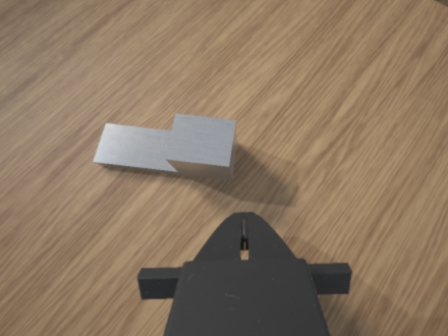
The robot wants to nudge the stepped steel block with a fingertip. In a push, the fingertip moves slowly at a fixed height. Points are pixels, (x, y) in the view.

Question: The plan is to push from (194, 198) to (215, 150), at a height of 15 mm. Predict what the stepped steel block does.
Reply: It slides, and turns counterclockwise by about 20° (seen from above).
